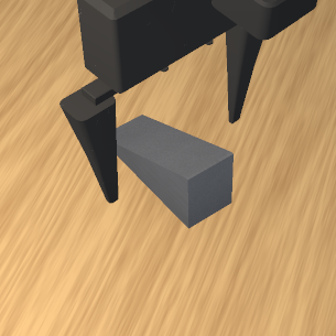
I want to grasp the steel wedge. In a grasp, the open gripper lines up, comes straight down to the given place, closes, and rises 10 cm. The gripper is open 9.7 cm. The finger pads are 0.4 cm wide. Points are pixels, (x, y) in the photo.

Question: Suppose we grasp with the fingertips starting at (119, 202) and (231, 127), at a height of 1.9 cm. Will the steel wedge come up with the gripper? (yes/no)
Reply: yes
